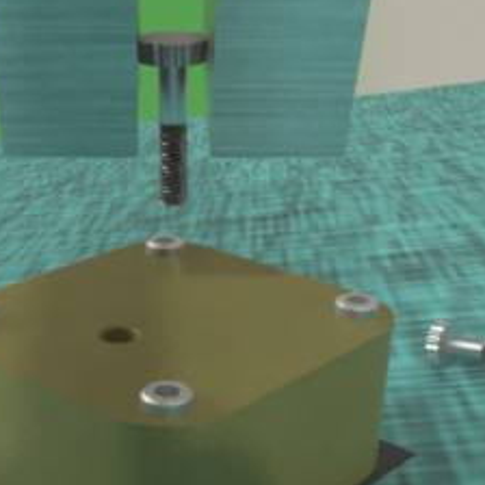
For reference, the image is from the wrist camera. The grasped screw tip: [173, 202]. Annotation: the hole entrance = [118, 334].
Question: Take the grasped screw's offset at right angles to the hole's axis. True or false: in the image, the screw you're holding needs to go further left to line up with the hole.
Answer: True
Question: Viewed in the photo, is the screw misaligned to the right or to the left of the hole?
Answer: Right
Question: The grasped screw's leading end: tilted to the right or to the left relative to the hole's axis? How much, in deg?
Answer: right, 1°
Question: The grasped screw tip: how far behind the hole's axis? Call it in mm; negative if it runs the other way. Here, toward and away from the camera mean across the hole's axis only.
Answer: 0.8
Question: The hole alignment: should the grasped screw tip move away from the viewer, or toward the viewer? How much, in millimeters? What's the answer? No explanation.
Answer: toward, 0.8 mm
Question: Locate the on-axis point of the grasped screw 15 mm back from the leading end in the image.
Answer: [172, 52]
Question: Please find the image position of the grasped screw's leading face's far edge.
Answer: [173, 198]
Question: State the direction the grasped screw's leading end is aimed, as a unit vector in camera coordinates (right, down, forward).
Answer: [0.02, 0.85, 0.53]
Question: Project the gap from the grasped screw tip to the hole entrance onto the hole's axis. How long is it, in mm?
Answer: 14.6 mm
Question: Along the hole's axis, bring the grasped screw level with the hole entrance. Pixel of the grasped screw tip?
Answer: [172, 331]
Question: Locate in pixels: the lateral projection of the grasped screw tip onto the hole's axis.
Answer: [116, 205]
